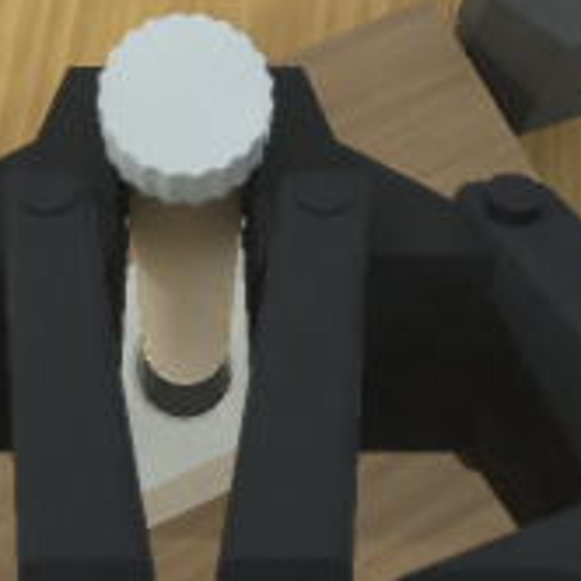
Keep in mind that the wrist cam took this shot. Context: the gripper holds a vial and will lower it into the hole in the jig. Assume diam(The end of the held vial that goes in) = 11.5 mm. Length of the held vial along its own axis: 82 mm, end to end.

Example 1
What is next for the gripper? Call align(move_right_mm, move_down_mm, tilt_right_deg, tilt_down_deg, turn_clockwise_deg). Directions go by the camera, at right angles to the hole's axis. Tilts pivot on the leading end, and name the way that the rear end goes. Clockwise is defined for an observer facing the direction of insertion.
align(-0.1, 0.7, 0, 0, 0)
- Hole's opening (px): (185, 365)
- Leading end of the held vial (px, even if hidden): (185, 340)
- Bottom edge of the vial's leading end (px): (185, 381)
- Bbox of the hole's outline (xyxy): [136, 315, 233, 416]
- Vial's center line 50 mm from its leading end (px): (185, 219)
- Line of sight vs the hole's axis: 12°
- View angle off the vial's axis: 13°
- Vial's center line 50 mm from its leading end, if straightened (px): (185, 220)
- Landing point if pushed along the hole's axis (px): (185, 359)
